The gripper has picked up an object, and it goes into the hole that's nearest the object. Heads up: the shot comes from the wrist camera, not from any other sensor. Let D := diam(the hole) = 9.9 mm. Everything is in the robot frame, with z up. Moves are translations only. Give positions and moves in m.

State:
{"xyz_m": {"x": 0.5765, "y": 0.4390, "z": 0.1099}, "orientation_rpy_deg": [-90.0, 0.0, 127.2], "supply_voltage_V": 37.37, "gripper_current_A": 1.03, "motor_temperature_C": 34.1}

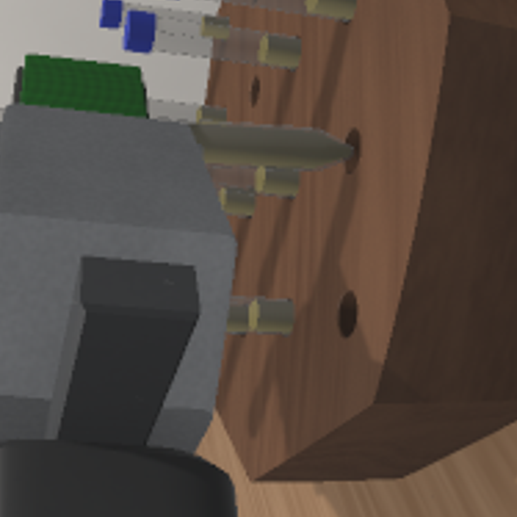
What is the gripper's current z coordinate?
0.1099
